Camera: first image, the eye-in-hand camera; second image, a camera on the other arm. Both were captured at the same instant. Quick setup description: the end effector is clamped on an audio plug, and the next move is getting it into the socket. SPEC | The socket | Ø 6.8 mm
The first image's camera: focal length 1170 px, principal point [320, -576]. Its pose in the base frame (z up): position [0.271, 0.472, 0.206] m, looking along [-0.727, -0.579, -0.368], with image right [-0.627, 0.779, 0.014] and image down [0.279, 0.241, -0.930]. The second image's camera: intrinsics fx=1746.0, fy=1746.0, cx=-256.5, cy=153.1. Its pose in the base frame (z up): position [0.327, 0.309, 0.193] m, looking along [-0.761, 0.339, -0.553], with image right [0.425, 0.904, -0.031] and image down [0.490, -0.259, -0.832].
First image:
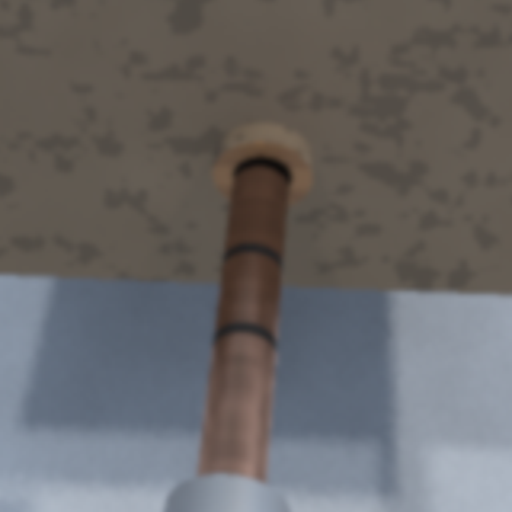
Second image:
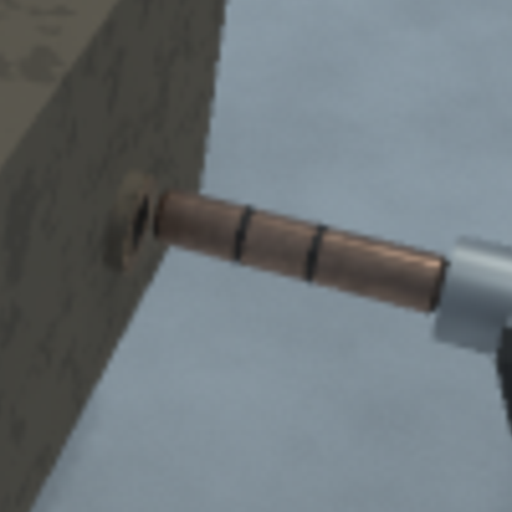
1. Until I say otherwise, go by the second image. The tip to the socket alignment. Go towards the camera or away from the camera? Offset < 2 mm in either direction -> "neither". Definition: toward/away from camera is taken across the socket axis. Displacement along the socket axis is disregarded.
neither
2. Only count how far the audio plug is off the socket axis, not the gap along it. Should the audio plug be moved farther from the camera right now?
Yes
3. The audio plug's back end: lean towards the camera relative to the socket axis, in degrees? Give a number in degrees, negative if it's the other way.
+1.2
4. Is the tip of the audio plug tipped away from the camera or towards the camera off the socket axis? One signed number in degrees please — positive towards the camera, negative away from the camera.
-1.2
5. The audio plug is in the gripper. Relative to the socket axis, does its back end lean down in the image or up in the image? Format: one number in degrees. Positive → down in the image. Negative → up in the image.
+0.3
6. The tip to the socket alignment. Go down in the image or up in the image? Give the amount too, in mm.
down, 1.7 mm
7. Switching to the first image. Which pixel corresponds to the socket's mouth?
[262, 176]
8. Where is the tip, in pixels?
[261, 180]
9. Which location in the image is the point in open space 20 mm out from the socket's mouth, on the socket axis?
[247, 375]
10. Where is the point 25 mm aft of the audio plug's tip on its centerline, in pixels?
[234, 445]
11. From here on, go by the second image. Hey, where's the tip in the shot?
[158, 213]
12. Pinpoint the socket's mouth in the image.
[139, 224]
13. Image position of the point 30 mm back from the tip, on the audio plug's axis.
[446, 287]
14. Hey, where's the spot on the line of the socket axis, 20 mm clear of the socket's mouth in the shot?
[324, 272]
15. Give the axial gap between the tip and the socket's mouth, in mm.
2.0 mm
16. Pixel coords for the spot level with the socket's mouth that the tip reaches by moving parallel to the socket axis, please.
[141, 208]
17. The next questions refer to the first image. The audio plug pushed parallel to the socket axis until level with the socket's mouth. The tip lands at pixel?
[262, 163]
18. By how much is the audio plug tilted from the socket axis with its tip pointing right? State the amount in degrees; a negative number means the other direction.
+1.1
